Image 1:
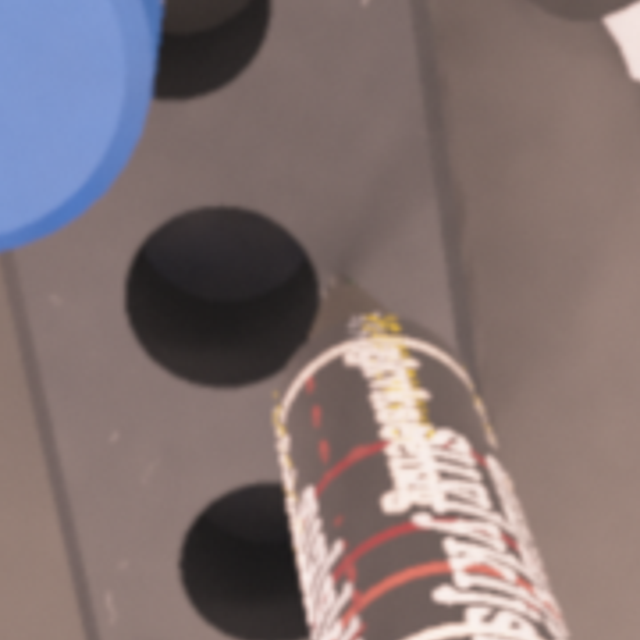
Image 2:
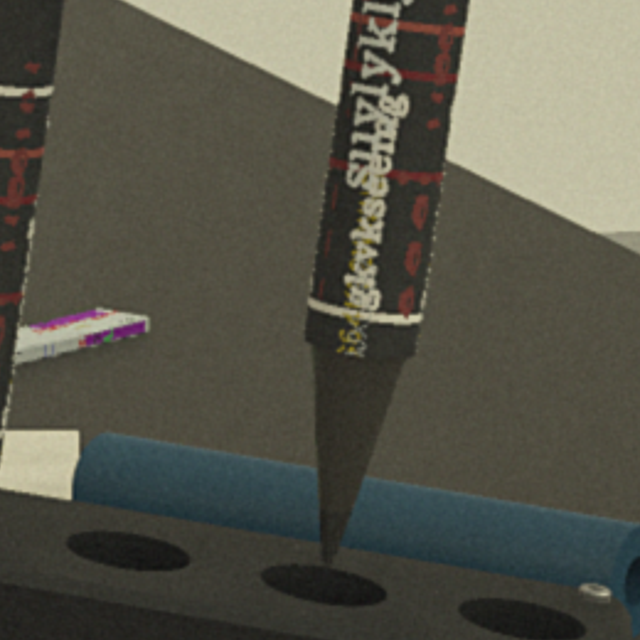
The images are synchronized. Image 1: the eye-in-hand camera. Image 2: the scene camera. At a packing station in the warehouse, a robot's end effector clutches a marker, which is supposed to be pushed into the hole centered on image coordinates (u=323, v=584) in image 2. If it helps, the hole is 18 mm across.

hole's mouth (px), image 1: x=222, y=299
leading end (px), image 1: x=339, y=281
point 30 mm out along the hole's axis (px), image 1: x=218, y=431
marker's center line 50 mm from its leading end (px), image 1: x=400, y=503
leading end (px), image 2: x=327, y=562
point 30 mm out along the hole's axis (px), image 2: x=357, y=378
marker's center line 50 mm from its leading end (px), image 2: x=378, y=218
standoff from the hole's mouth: 0.000 m
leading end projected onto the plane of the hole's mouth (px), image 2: x=327, y=563
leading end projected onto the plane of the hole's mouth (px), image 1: x=339, y=280
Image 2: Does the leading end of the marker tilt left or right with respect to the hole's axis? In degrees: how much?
right, 1 degree
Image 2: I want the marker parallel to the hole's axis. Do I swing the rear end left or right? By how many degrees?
right, 1 degree
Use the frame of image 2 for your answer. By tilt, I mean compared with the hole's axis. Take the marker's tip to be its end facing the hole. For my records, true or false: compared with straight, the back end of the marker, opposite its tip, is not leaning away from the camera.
False
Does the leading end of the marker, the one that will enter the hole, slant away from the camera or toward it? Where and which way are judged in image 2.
toward
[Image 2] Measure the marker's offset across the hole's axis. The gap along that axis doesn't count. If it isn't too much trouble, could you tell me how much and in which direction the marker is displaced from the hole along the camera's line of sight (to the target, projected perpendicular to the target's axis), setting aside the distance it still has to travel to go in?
11 mm away from the camera
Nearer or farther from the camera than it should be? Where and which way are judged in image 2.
farther
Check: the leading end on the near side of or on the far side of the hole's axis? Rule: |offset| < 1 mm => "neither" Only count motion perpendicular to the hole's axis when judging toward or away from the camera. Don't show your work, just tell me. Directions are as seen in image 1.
near side
